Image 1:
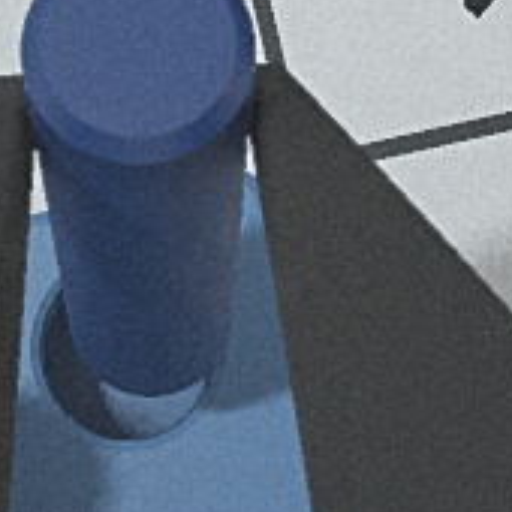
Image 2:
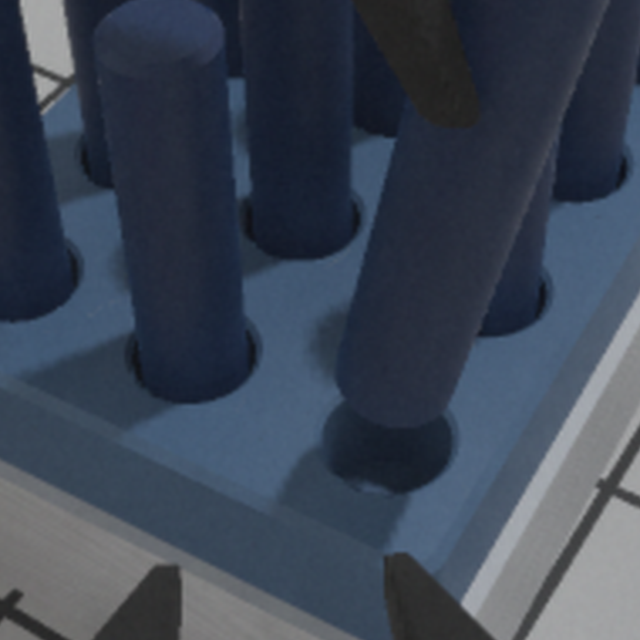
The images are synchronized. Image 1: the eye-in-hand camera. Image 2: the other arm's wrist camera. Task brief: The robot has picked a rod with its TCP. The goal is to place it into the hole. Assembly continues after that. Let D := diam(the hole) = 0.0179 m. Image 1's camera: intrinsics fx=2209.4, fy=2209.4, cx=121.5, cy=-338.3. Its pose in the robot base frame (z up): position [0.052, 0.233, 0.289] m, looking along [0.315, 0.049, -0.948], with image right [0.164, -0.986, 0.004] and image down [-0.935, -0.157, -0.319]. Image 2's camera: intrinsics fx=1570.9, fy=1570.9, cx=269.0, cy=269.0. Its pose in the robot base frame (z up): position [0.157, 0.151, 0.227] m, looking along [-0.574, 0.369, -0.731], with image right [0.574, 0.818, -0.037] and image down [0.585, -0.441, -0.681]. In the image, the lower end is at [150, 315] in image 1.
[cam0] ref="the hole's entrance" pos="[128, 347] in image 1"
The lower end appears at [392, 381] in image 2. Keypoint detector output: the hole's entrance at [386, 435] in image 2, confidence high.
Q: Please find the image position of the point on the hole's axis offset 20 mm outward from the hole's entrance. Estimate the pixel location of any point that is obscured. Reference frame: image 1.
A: [129, 342]

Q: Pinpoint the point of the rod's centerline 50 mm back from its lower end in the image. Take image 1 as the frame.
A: [143, 159]

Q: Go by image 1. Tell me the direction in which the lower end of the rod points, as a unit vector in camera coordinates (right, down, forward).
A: [0.02, 0.49, 0.87]

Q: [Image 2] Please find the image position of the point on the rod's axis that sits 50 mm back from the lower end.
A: [480, 117]

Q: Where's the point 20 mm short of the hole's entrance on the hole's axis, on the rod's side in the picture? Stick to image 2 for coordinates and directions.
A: [389, 339]

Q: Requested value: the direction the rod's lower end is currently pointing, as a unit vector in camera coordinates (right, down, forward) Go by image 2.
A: [-0.11, 0.59, 0.80]

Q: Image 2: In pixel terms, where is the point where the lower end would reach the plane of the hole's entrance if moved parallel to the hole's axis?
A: [390, 455]

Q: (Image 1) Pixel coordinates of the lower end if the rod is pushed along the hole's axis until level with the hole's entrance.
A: [148, 321]

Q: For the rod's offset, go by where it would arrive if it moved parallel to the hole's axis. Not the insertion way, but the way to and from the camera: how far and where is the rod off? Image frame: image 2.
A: 3 mm too close to the camera

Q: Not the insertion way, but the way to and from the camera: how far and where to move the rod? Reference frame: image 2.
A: 3 mm farther from the camera

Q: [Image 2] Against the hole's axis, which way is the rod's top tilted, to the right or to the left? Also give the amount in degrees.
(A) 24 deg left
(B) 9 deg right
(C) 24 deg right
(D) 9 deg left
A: B

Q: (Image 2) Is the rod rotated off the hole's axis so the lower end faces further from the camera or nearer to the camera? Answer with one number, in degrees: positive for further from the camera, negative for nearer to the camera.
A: 6

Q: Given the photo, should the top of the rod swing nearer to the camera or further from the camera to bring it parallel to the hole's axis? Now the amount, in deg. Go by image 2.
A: further, 6 deg

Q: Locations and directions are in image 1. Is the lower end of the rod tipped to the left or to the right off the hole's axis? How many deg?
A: right, 1 deg

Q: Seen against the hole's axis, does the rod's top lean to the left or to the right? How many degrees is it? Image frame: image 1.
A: left, 1 deg
